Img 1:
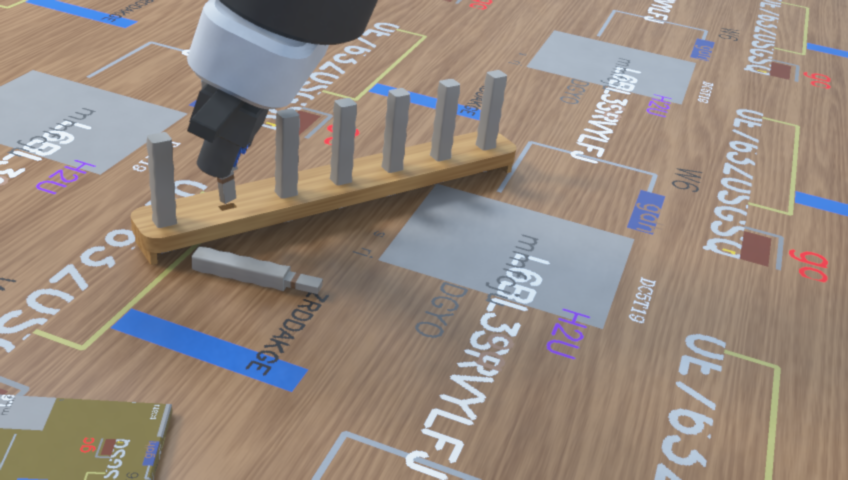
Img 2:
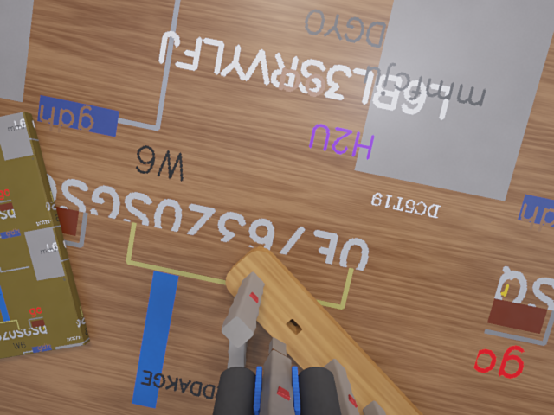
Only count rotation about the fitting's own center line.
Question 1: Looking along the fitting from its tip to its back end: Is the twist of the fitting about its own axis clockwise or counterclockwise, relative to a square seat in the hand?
counterclockwise
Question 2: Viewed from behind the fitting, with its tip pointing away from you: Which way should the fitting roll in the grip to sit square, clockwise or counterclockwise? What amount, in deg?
counterclockwise, 29.5 degrees
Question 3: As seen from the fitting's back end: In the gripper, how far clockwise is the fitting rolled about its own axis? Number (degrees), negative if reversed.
+29.5
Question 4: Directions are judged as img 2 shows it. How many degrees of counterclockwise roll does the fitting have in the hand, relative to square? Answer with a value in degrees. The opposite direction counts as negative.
-29.5
